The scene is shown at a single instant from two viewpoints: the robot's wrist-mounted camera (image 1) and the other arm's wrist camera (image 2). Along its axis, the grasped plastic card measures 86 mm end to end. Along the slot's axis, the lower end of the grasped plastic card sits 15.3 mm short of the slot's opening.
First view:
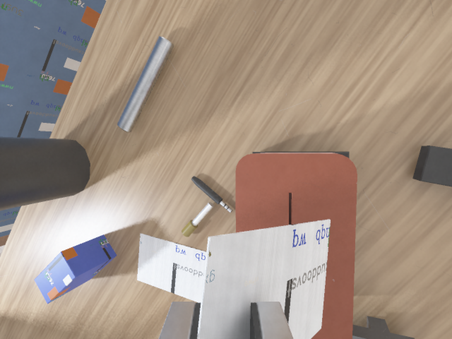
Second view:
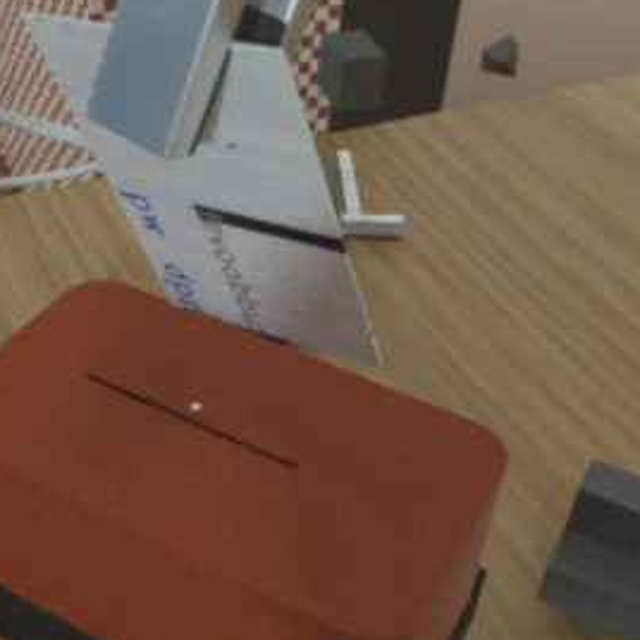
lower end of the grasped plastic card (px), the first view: [325, 272]
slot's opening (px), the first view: [289, 238]
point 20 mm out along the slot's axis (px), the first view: [285, 252]
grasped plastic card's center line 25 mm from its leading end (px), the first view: [303, 285]
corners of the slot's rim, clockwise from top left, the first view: [288, 194], [291, 194], [290, 282], [287, 281]
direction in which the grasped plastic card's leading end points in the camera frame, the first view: [0.67, 0.11, 0.74]
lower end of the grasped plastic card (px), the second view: [272, 333]
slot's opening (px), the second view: [186, 417]
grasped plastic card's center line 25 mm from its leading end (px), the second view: [241, 262]
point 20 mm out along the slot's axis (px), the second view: [189, 348]
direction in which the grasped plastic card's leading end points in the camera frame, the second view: [0.32, 0.58, 0.75]
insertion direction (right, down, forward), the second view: [-0.02, 0.78, 0.63]
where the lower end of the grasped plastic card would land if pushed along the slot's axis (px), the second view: [267, 386]
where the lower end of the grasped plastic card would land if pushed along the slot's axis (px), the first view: [324, 260]
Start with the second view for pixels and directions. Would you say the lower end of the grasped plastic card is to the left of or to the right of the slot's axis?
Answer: right
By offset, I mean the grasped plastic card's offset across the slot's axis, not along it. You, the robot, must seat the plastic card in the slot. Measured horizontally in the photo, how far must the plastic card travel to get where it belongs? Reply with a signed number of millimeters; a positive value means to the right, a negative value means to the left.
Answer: -17.6 mm
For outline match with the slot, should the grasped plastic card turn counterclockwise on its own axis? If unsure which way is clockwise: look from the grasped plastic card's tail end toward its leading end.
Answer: yes
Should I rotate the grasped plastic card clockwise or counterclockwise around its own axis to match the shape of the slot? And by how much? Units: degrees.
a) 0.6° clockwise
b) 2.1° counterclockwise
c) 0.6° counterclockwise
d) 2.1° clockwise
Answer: b
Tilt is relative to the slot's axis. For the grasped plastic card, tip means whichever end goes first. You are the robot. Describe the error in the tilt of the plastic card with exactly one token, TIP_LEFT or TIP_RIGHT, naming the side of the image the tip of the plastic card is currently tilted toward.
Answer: TIP_RIGHT
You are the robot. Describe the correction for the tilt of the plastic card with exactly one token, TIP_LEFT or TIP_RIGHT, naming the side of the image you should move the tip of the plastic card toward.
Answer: TIP_LEFT
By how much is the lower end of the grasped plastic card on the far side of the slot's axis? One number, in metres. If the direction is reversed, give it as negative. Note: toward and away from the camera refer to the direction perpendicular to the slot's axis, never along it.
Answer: 0.0126
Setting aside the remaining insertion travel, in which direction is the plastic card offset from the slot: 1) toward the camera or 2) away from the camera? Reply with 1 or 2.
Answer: 2
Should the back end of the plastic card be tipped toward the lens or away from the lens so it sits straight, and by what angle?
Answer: Away from the lens, 15.2°
